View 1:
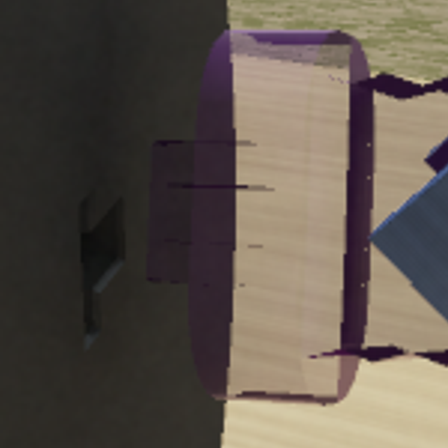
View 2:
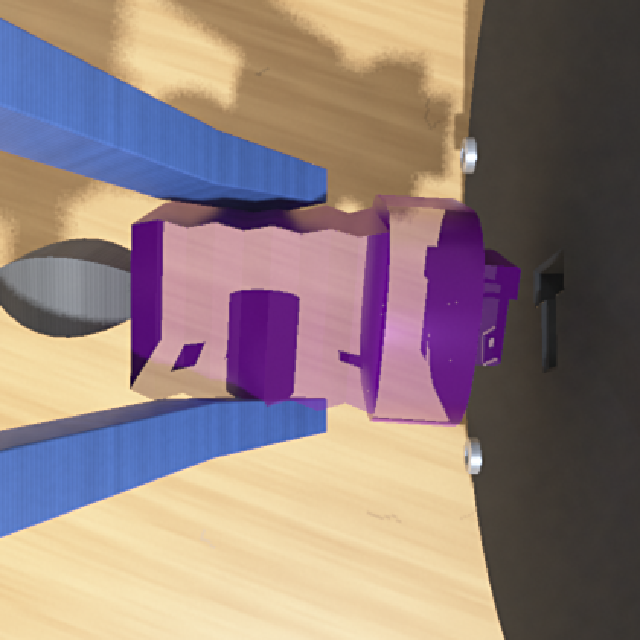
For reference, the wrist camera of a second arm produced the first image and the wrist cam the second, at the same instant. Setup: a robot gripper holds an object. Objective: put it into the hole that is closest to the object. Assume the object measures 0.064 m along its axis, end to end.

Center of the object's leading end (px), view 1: [170, 213]
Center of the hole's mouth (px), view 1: [103, 252]
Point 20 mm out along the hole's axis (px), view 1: [308, 264]
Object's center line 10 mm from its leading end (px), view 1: [271, 216]
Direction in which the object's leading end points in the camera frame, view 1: [-0.91, -0.04, 0.42]
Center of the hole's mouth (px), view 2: [548, 315]
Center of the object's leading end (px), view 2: [502, 309]
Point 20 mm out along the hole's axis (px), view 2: [393, 315]
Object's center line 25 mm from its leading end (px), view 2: [304, 298]
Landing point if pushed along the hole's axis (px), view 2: [557, 309]
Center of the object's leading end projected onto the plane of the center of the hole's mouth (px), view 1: [101, 209]
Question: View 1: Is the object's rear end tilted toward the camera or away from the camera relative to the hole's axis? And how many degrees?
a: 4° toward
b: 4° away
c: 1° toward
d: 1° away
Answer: a
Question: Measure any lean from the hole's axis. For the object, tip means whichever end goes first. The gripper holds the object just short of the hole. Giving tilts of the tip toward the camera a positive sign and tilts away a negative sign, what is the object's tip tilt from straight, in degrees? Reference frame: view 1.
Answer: -4°
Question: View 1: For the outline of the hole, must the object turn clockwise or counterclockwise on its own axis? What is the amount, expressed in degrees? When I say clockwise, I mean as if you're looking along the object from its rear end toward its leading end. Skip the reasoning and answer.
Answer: 21° counterclockwise
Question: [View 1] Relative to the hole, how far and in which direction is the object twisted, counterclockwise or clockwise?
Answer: It's twisted 21° clockwise.
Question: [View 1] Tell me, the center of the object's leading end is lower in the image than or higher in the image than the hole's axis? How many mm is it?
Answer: 4 mm higher
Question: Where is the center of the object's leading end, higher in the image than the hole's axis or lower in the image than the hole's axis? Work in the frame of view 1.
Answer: Higher
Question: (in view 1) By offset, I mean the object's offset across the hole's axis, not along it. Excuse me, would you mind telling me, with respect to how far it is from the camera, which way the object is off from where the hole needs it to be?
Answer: Too near the camera
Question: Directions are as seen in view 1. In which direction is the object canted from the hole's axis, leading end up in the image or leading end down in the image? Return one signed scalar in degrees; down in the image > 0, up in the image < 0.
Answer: 1
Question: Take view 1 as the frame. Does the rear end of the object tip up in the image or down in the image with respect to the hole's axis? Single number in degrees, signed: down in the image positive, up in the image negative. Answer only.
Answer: -1
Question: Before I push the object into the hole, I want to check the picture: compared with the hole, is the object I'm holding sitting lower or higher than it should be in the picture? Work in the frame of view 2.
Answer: higher
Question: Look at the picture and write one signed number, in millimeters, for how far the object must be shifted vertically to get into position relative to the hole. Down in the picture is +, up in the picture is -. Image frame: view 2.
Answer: +1 mm
